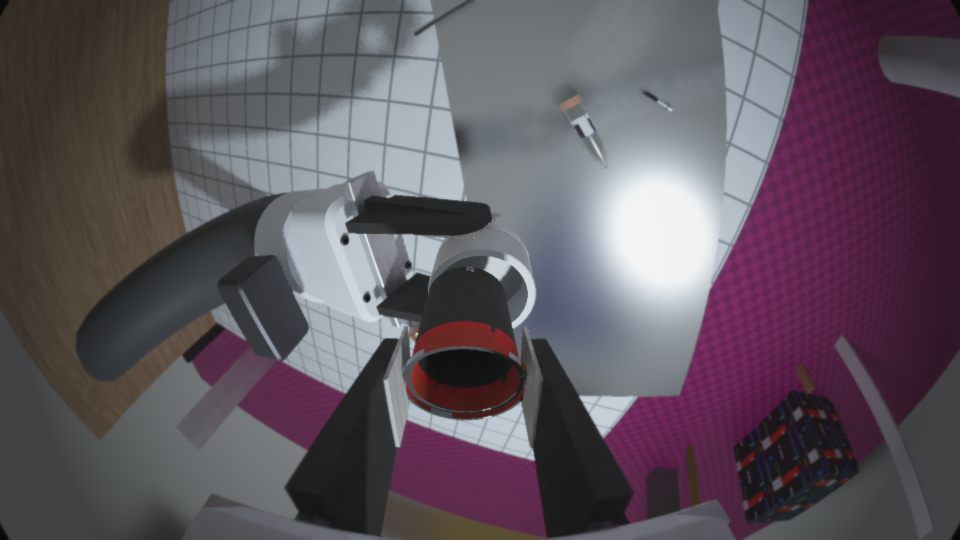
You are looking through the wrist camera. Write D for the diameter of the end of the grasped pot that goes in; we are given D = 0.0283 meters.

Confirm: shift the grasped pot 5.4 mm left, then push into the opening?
No. That move goes the wrong way. Tilt the grasped pot's rear end 2.5 degrees left and 3.7 degrees to the near side, pivoting on its leading end. Move the grasped pot 5.4 mm right. Then slide it straight in.

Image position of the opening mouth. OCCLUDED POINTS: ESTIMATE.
[481, 296]

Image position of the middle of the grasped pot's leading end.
[466, 298]

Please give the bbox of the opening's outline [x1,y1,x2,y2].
[435, 255, 527, 331]

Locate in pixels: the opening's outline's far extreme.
[478, 331]

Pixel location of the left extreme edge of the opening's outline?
[435, 293]

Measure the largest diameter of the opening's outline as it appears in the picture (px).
92 px

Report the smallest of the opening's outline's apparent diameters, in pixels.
75 px

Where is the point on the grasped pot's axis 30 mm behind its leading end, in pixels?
[465, 362]

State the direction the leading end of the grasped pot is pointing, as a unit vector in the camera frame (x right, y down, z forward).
[-0.02, -0.57, 0.82]

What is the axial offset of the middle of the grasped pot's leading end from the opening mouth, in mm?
1.3 mm

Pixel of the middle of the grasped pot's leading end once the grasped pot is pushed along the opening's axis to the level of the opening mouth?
[466, 296]
